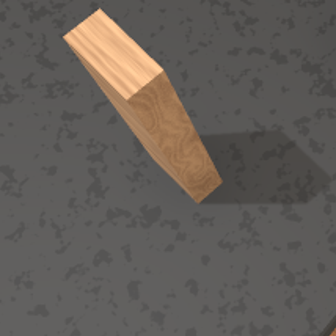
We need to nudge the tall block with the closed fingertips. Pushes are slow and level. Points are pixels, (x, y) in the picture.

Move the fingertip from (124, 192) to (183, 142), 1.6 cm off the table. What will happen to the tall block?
It slides, and turns clockwise by about 30° (seen from above).
